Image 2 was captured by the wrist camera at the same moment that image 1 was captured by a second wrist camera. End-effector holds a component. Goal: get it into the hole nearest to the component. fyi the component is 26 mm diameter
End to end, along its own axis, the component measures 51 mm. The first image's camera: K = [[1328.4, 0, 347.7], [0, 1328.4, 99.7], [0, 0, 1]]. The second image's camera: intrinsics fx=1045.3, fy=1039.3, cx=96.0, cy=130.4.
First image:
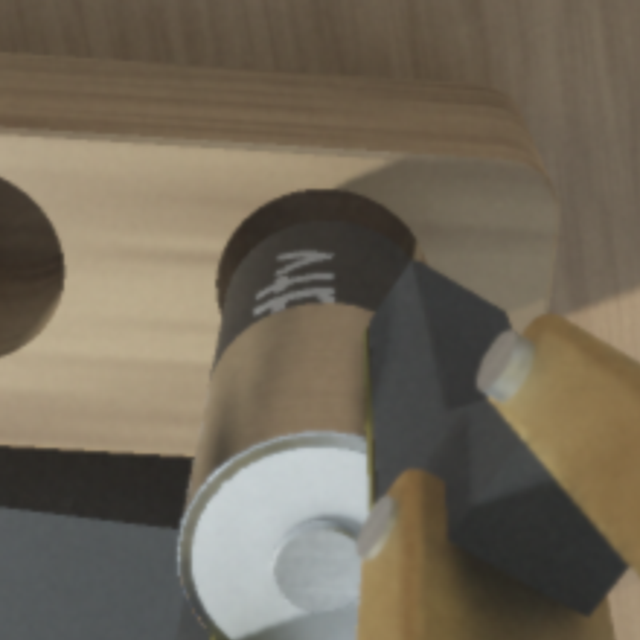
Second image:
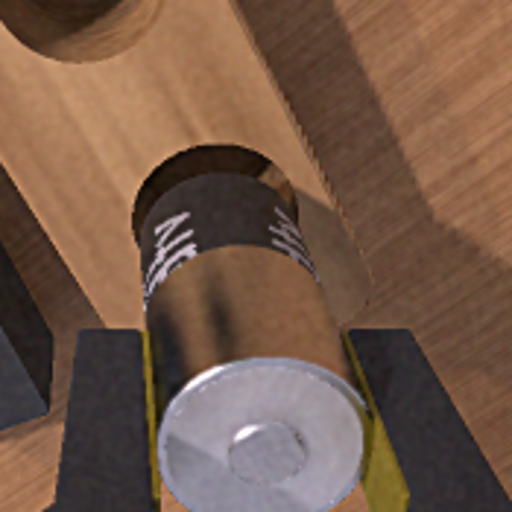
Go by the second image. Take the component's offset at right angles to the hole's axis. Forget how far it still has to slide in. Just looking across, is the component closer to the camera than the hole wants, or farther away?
farther away

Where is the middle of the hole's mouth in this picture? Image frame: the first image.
[322, 288]

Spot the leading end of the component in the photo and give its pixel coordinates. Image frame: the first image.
[327, 315]

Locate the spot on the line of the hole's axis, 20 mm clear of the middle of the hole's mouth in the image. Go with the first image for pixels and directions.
[320, 361]

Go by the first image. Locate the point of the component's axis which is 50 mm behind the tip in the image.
[321, 562]

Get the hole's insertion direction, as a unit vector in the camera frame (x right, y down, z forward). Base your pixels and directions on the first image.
[0.00, -0.29, 0.96]

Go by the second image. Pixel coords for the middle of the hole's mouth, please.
[214, 218]

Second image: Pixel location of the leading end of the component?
[219, 243]

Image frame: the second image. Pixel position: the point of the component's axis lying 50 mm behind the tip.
[264, 449]

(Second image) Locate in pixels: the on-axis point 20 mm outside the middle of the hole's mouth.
[228, 281]

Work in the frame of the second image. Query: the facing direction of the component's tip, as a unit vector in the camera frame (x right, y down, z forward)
[0.00, -0.39, 0.92]

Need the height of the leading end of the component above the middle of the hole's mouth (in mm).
6.9 mm

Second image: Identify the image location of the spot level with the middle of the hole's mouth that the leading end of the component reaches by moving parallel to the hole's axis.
[214, 223]

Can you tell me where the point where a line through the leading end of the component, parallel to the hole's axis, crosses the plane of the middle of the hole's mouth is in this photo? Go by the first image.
[328, 291]

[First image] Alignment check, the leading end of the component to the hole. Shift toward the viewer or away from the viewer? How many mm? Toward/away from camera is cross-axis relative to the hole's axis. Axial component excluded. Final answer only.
toward, 0.4 mm

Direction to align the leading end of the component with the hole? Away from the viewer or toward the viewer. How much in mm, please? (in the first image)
toward, 0.4 mm
